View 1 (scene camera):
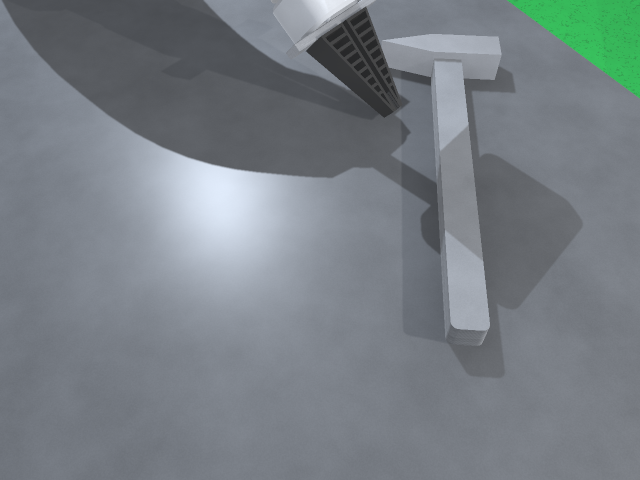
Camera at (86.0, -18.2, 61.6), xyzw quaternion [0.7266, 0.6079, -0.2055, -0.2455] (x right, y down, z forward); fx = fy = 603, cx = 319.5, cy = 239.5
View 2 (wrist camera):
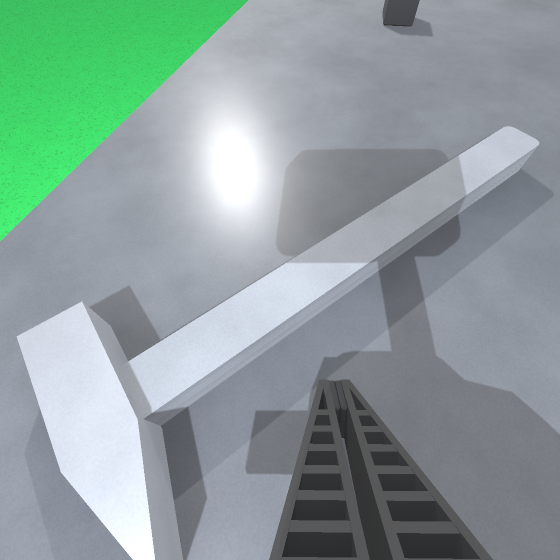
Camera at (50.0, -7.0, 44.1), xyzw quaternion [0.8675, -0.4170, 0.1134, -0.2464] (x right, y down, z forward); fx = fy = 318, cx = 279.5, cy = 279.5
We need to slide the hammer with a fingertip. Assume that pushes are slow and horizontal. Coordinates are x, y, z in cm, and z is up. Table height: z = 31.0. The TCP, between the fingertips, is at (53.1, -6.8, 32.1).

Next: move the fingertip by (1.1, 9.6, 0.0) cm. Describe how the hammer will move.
It slides, and turns counterclockwise by about 55° (seen from above).
